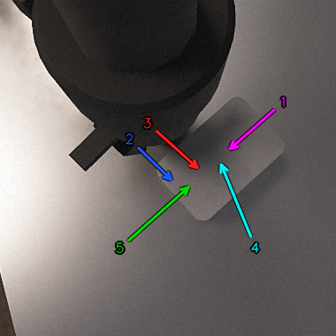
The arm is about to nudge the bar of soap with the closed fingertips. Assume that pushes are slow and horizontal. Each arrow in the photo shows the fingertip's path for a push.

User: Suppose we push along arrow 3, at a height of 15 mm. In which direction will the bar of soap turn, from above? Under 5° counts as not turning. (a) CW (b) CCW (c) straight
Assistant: b
